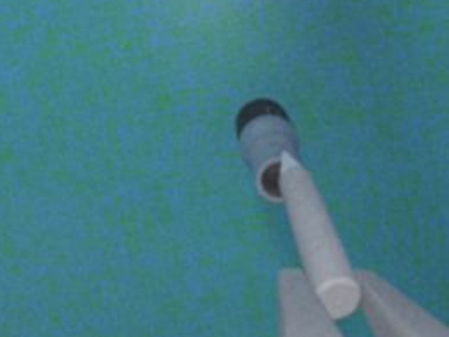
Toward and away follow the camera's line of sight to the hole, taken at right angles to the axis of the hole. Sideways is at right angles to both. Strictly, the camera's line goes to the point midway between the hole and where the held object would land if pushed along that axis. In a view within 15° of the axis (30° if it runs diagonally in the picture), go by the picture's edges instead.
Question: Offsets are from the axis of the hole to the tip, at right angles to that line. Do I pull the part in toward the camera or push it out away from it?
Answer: Push it out away from the camera, 11.0 mm.

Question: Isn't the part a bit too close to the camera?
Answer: Yes

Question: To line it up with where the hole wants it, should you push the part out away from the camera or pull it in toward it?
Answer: Push out

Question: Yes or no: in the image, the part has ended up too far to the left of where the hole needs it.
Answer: No

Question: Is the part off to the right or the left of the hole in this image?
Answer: The right
